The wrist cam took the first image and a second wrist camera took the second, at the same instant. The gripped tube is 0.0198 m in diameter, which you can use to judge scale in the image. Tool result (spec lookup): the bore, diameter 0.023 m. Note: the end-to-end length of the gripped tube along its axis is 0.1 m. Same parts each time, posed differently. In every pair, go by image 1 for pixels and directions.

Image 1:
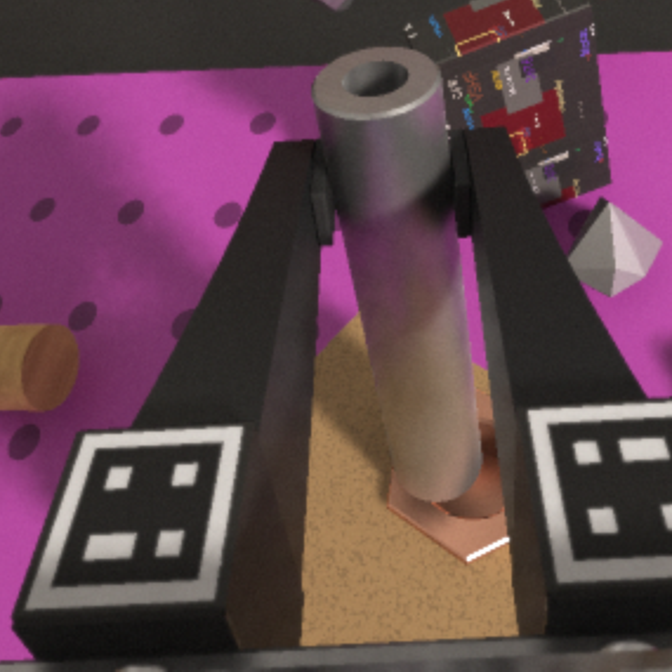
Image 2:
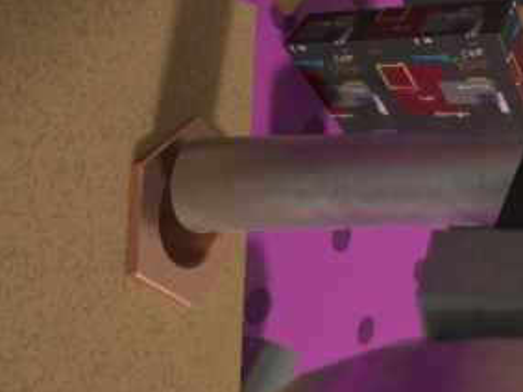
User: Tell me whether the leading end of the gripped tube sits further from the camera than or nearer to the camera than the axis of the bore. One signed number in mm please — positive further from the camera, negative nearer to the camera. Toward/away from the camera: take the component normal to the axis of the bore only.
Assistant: -0.1

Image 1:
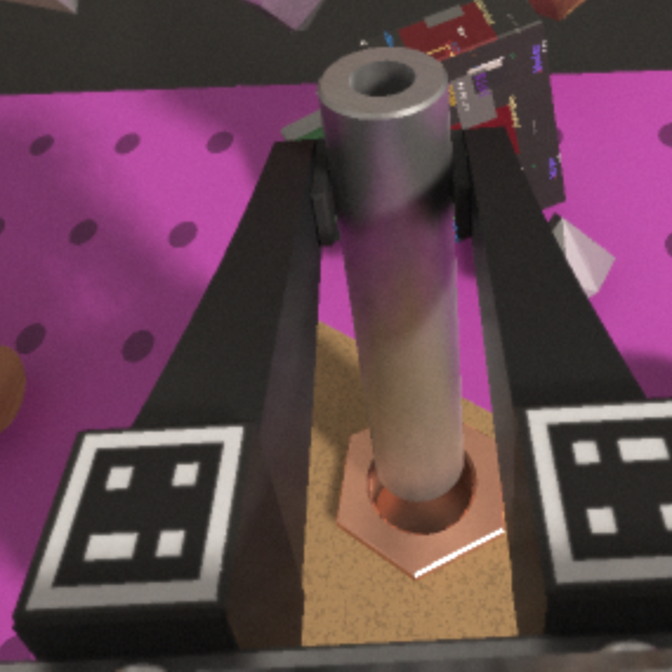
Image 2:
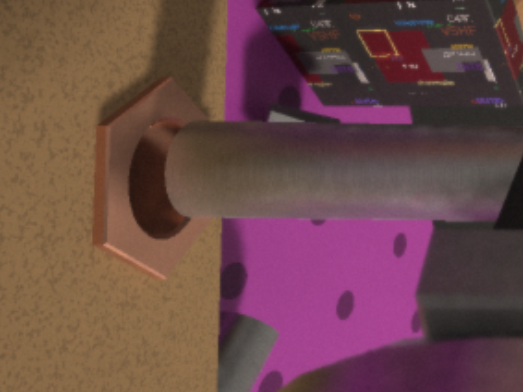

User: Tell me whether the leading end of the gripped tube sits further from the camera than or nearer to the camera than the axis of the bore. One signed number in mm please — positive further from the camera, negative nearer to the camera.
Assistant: 2.6

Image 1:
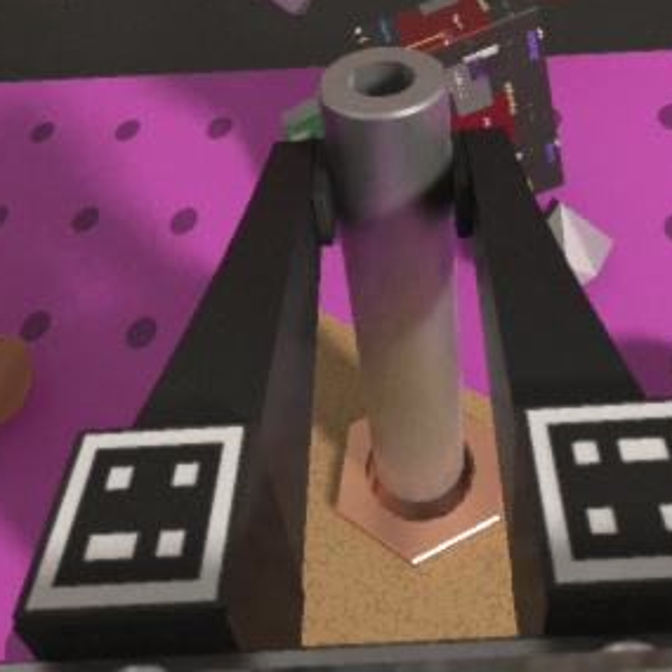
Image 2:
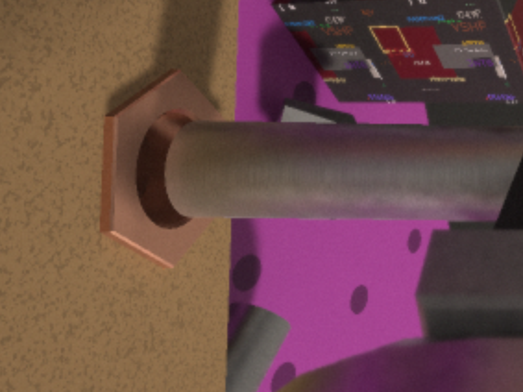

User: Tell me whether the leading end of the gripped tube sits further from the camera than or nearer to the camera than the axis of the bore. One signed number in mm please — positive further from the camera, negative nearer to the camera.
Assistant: 0.0
